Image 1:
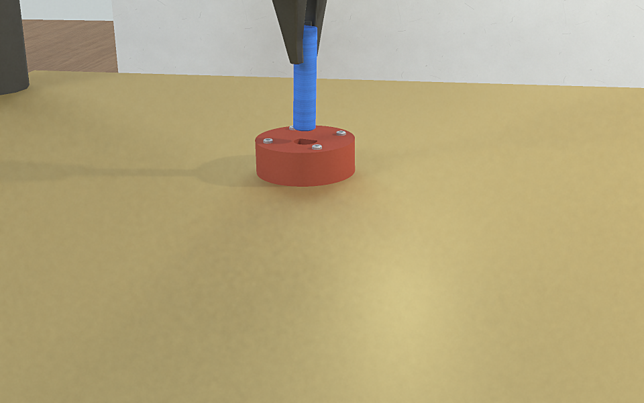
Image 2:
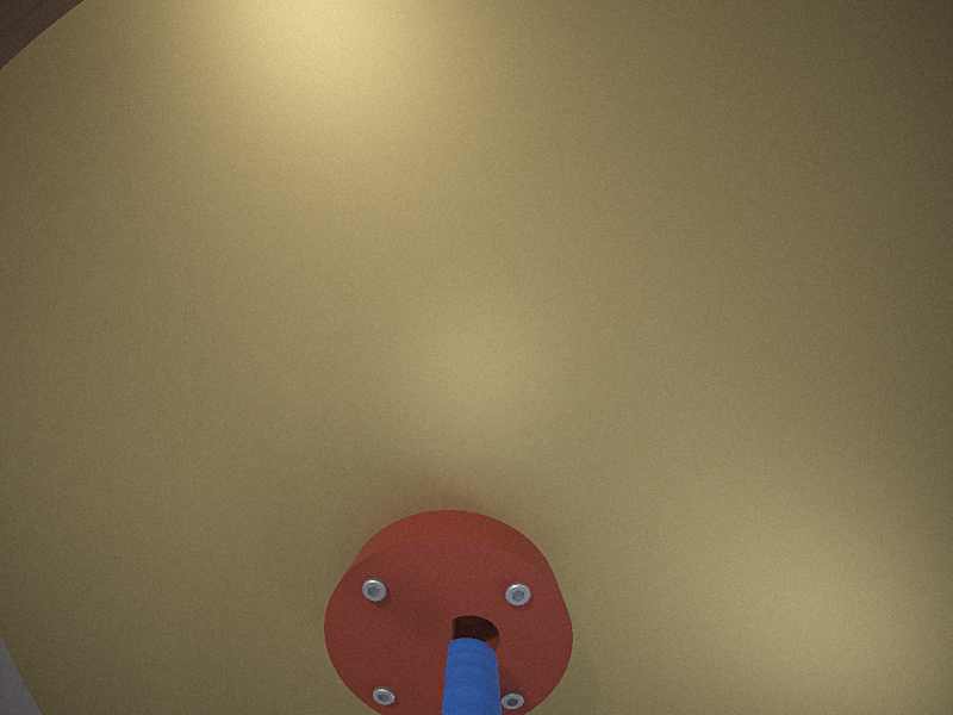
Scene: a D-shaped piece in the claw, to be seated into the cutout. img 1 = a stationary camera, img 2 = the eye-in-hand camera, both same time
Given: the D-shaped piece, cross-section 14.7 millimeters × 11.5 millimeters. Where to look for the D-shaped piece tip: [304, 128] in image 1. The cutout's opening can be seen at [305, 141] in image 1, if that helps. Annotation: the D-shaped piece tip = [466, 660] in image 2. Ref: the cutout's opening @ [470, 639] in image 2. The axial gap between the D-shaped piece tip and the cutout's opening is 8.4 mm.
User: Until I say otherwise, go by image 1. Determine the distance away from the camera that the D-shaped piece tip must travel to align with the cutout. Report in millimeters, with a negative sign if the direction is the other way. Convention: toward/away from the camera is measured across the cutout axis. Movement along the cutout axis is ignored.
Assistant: -1.0
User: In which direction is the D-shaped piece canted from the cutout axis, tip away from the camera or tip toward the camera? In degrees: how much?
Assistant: Away, 1 degree
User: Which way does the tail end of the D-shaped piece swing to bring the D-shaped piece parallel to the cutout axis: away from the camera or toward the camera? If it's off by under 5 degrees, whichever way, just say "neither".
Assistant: neither
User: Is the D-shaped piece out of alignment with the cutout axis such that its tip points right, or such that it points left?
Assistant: Left
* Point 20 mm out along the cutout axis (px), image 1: [304, 111]
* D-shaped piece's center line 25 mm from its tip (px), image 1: [304, 90]
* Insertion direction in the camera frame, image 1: [0.02, 0.94, 0.34]
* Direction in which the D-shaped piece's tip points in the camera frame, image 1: [-0.02, 0.93, 0.36]
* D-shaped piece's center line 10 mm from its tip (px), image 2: [466, 683]
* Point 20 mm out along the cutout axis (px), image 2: [468, 686]
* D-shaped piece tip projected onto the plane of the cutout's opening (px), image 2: [467, 642]
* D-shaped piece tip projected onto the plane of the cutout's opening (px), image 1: [304, 140]
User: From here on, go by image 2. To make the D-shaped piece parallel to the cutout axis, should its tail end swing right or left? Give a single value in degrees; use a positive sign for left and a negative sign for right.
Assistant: 0
